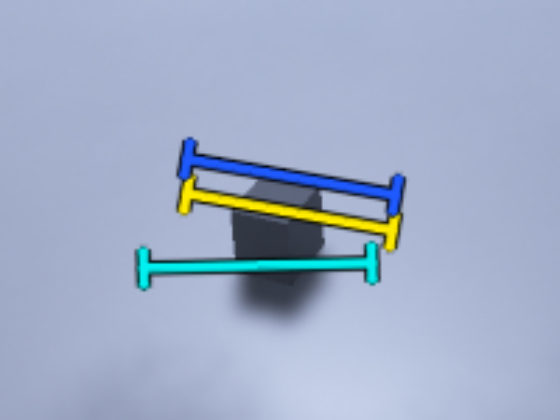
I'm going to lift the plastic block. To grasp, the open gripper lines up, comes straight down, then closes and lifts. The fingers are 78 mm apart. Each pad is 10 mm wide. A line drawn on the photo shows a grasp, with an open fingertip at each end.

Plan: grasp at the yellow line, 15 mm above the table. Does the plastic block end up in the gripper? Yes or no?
Yes
